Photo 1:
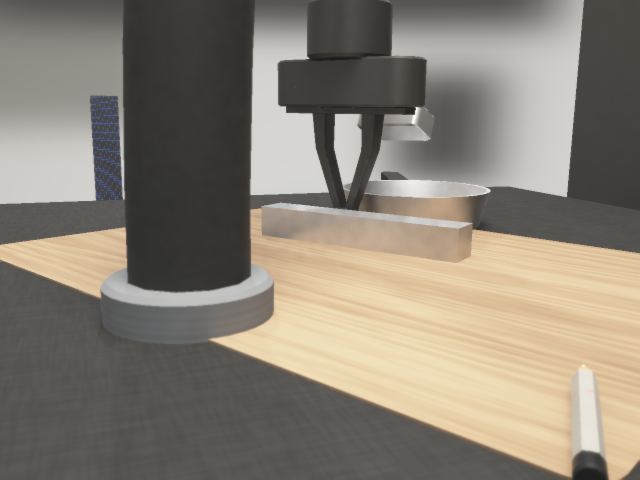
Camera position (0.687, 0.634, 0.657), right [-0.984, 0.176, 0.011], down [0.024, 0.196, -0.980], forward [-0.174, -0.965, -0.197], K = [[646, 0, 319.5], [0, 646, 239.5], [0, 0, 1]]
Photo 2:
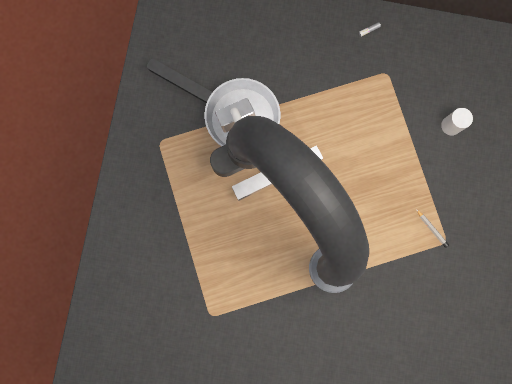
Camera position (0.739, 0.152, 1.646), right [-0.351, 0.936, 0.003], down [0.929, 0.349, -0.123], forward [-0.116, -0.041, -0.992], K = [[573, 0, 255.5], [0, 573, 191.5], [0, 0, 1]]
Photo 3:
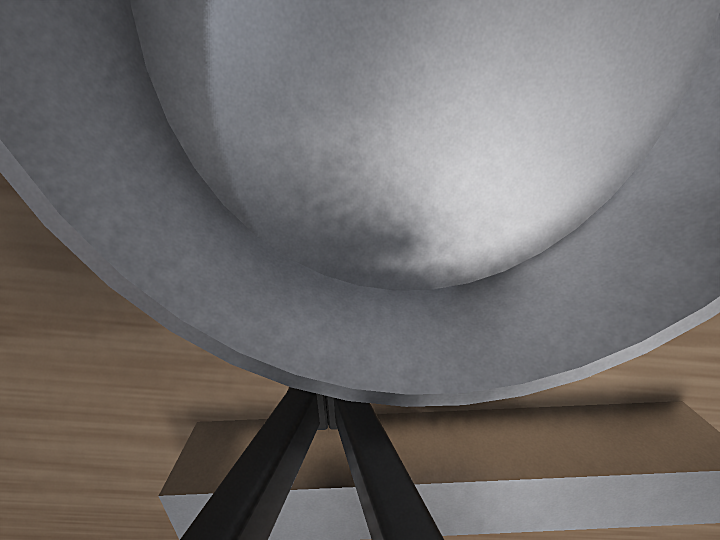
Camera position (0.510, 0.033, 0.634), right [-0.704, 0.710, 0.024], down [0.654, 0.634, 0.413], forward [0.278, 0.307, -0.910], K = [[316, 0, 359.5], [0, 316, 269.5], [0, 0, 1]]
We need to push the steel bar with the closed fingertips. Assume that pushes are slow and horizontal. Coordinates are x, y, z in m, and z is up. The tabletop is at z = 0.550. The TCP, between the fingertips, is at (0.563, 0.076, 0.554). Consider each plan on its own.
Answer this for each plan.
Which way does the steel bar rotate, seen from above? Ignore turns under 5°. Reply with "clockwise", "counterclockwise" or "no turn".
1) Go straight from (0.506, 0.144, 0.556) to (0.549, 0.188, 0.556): clockwise
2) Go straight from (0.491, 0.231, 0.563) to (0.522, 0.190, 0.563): no turn
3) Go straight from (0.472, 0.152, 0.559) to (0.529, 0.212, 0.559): clockwise
